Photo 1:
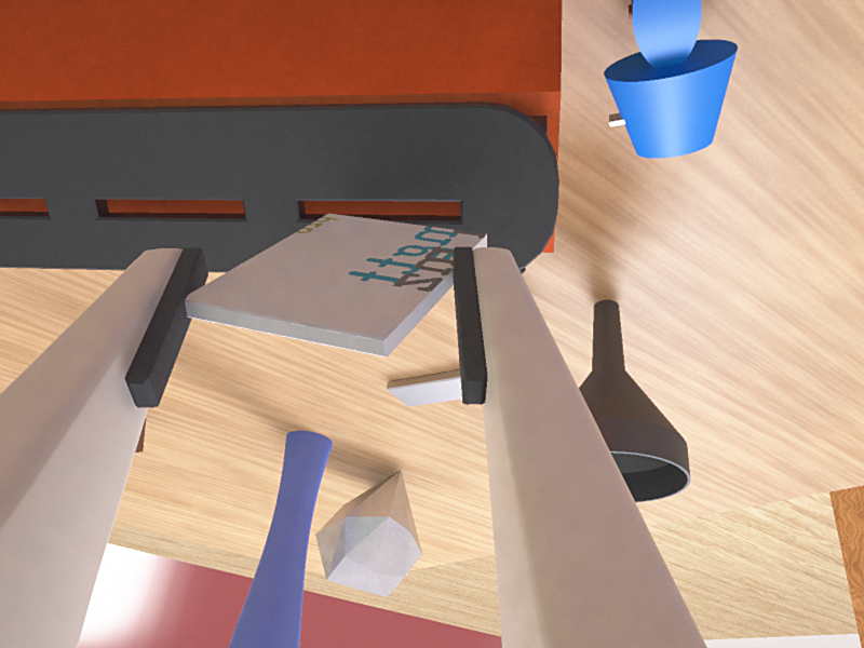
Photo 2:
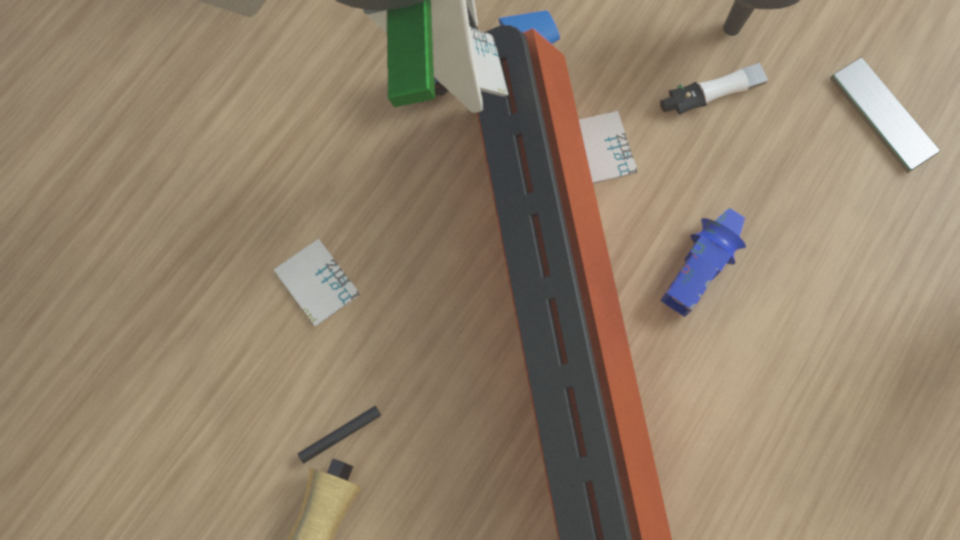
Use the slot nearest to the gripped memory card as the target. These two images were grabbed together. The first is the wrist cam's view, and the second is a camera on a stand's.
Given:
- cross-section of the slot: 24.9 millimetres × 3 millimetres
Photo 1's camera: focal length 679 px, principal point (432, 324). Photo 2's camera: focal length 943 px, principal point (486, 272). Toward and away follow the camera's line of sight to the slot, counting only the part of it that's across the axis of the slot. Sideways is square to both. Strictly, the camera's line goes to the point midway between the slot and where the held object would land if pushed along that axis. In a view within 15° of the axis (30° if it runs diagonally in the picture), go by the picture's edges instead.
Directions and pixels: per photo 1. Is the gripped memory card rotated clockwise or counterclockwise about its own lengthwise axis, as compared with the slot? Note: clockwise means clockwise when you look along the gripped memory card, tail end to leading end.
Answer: clockwise
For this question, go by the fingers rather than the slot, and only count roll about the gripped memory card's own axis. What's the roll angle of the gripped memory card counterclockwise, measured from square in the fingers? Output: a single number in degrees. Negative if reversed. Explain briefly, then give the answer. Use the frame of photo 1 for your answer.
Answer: Across its leading end, its midline runs from (405, 222) to (405, 237)
Square in the fingers, that would run from (405, 222) to (405, 237)
So it's rolled about 0°
Final answer: 0
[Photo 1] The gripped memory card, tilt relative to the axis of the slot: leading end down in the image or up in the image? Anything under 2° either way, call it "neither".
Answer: neither
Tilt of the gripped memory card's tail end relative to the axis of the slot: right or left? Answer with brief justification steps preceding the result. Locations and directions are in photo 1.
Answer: Leading end at (405, 230)
30 mm back along its center line: (288, 319)
If it were straight, that would be at (350, 322)
The difference has a component of 65.2 px left
At about 9.52 px/mm, that's 65.2 / 9.52 = 6.8 mm
Its tail end leans asin(6.8 / 30) = 13° that way, so its leading end points right
Final answer: left
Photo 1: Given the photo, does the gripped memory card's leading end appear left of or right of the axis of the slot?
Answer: right
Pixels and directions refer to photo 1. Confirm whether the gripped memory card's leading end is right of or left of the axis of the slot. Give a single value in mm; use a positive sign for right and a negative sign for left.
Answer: +5.5
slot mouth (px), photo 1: (377, 211)
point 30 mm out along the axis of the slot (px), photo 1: (317, 289)
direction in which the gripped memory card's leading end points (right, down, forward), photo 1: [0.37, -0.42, 0.83]
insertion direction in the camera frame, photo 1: [0.15, -0.43, 0.89]
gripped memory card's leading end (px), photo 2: (498, 66)
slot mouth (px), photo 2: (507, 85)
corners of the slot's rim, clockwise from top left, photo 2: (498, 58), (505, 55), (516, 112), (510, 114)
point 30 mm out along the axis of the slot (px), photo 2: (469, 58)
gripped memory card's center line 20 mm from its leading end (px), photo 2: (476, 58)
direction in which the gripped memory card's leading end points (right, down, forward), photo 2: [0.42, -0.06, 0.90]
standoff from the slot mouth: 6.8 mm
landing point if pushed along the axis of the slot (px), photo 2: (506, 72)
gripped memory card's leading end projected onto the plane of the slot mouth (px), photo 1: (413, 215)
